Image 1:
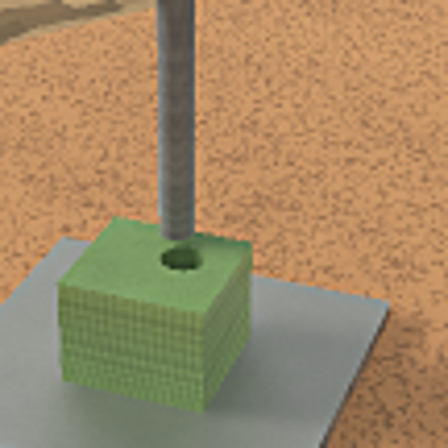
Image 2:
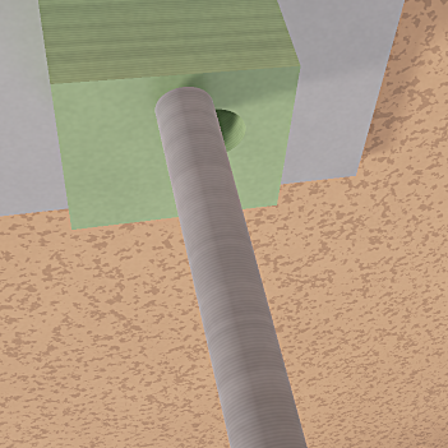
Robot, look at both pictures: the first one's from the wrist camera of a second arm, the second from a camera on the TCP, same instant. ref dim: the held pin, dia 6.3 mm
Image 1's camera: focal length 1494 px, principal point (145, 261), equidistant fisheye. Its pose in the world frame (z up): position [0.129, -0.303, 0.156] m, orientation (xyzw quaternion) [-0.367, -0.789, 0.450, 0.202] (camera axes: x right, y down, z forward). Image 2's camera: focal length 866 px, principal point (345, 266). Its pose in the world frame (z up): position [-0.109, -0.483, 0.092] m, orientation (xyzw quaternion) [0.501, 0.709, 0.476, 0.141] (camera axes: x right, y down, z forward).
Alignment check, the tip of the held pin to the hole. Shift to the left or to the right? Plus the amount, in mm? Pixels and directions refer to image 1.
1.1 mm right

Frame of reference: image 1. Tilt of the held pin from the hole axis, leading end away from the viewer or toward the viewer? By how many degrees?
0°

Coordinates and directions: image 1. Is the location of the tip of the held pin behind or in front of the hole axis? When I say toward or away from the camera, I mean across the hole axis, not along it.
behind

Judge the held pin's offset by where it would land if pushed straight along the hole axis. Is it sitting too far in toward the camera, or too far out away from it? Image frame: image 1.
Too far out away from it
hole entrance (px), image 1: (183, 258)
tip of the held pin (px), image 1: (176, 231)
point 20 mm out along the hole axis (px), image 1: (183, 155)
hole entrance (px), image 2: (211, 133)
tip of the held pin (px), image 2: (184, 107)
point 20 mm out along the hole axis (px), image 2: (249, 275)
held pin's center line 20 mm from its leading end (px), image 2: (221, 258)
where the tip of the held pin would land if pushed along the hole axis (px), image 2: (182, 98)
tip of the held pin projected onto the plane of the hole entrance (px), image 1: (176, 238)

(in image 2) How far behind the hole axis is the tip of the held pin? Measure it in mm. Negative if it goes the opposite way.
-6.7
